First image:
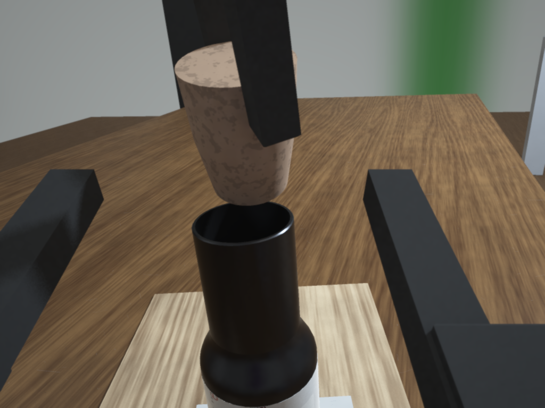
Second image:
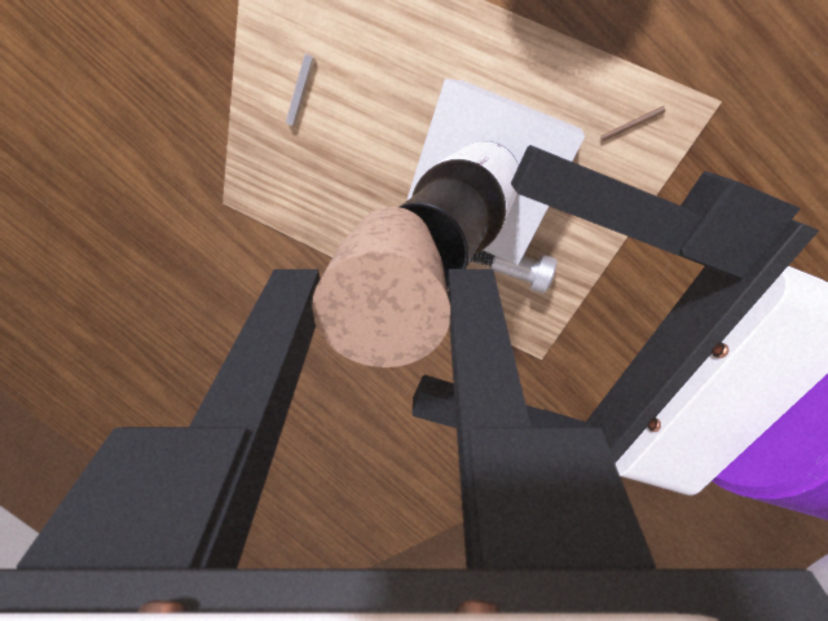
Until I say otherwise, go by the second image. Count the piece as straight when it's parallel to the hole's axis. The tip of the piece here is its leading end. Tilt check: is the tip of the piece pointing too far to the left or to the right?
left
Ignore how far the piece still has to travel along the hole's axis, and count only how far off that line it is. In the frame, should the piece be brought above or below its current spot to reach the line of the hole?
Below
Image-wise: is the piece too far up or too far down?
Too far up
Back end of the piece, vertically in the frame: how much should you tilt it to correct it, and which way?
5.0°, up
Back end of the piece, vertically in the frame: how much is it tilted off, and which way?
5.0°, down
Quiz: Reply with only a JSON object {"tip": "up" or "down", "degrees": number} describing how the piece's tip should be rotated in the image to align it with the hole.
{"tip": "down", "degrees": 5.0}
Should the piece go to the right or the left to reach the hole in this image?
The right
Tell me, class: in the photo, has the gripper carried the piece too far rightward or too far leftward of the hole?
It has carried it too far leftward.
